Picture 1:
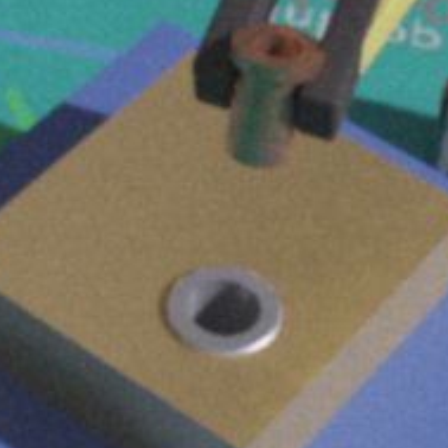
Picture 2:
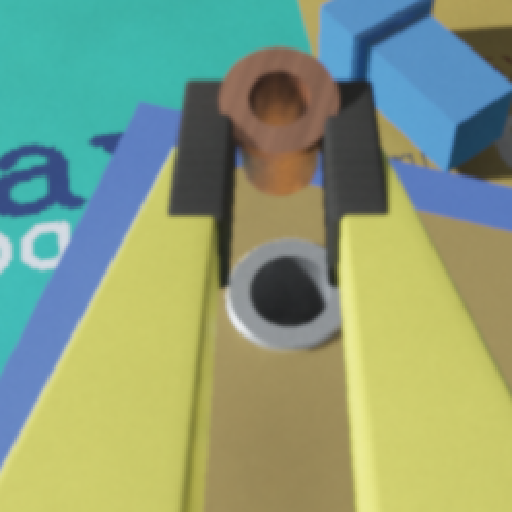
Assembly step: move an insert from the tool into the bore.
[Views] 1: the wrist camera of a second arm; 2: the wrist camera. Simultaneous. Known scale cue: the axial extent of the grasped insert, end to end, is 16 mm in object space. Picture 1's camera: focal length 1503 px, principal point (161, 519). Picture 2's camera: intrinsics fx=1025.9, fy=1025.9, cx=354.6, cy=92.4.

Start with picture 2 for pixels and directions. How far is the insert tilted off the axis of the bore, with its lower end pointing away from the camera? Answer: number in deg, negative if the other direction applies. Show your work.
Lower end at (279, 159)
10 mm back along its center line: (279, 123)
If it were straight, that would be at (279, 106)
The difference has a component of 15.7 px toward the camera
At about 6.94 px/mm, that's 15.7 / 6.94 = 2.3 mm
Its top leans asin(2.3 / 10) = 13° that way, so its lower end points away from the camera
=> +13

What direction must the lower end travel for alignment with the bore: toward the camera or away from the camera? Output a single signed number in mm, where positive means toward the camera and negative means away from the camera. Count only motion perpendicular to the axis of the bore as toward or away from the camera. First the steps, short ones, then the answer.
Picture 2: lower end at (279, 159), bore at (290, 290)
Picture 1: lower end at (257, 150), bore at (224, 307)
Let g be the gap along the axis, d the offset away from picture 2's camera, and s the offset to the right in picture 2
s ≈ -1.5 mm
In picture 2 it looks 15.4 mm out along the axis: 0.49 g + 0.87 d + 0.01 s = 15.4
In picture 1 it looks 22.3 mm out along the axis: 0.65 g - 0.73 d + 0.2 s = 22.3
Solving: g = 33.5 mm, d = -1.1 mm
=> -1.1

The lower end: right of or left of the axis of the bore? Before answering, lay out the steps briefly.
Lower end at (279, 159), bore at (290, 290)
Gap along the axis ≈ 33.3 mm
Pushed straight in, it lands at (279, 298)
Its miss has a component of 10.5 px left
Scale that way ≈ 6.93 px/mm
Offset = 10.5 / 6.93 = 1.5 mm
=> left

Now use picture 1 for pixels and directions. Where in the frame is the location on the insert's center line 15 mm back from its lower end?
(276, 53)

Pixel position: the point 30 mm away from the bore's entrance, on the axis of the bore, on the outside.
(241, 169)

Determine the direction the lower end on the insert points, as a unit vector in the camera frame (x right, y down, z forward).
[-0.13, 0.70, 0.70]

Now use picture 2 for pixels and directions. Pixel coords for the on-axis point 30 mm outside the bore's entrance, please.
(292, 167)

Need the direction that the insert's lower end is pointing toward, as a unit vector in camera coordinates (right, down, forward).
[-0.06, 0.46, 0.89]

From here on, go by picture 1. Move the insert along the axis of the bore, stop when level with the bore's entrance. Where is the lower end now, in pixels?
(236, 305)

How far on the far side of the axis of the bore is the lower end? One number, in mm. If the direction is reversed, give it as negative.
+0.8

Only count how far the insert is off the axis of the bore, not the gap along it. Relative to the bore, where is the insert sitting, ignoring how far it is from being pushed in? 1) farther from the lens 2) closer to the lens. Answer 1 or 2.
1
